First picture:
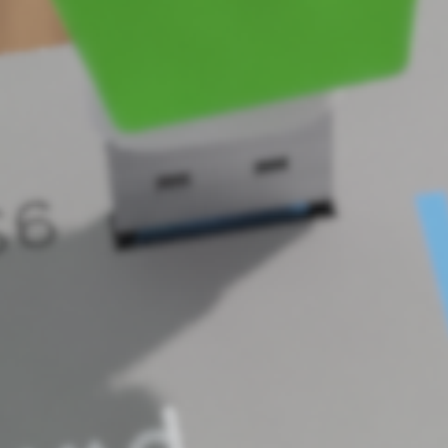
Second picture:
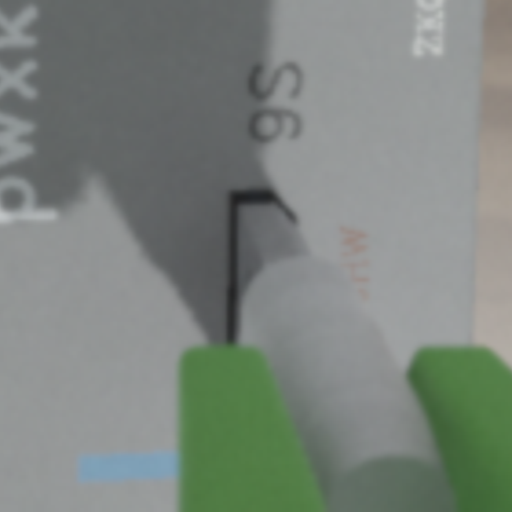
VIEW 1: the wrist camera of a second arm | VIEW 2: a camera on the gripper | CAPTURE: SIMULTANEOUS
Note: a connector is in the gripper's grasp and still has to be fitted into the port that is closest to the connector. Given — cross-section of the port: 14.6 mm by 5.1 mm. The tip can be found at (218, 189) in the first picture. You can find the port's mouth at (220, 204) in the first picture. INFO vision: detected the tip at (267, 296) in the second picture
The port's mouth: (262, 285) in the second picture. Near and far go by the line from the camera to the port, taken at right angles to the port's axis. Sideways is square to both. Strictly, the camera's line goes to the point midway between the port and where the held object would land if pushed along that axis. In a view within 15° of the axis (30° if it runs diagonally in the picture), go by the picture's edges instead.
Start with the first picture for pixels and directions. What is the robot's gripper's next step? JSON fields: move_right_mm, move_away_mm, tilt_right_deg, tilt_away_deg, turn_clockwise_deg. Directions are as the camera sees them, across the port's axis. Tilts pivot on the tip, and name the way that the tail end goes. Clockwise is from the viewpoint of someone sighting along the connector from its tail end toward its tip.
{"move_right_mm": 0.0, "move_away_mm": 0.0, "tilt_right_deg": 0, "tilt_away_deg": 0, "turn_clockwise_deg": 0}
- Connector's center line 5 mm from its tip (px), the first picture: (215, 137)
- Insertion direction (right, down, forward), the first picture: [0.02, 0.48, 0.88]
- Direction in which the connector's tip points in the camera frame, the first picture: [0.02, 0.48, 0.88]
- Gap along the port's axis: 1.6 mm
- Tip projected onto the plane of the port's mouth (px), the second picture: (262, 285)
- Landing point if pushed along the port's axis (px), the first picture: (219, 204)
